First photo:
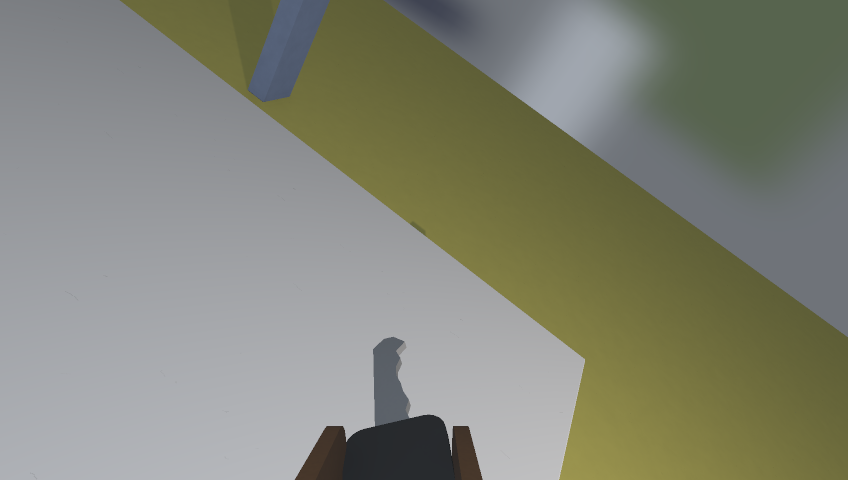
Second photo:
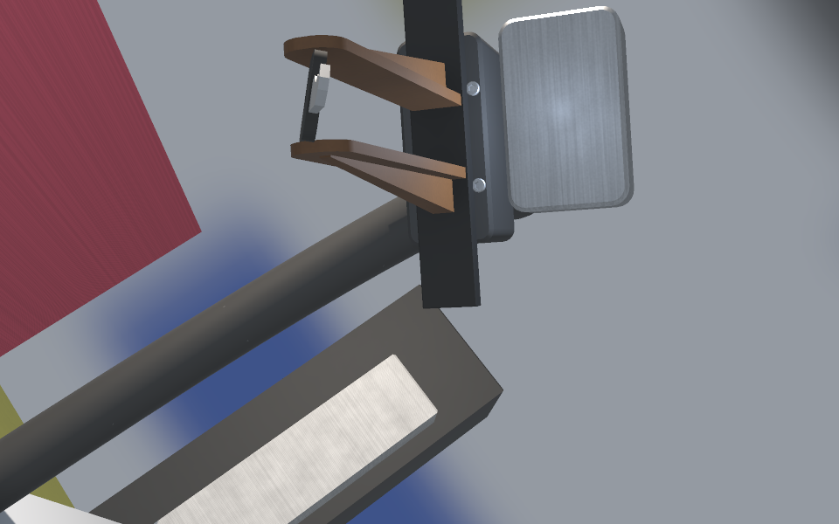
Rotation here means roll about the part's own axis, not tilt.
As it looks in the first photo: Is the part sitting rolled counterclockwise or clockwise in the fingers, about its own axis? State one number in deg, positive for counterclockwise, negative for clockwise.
12
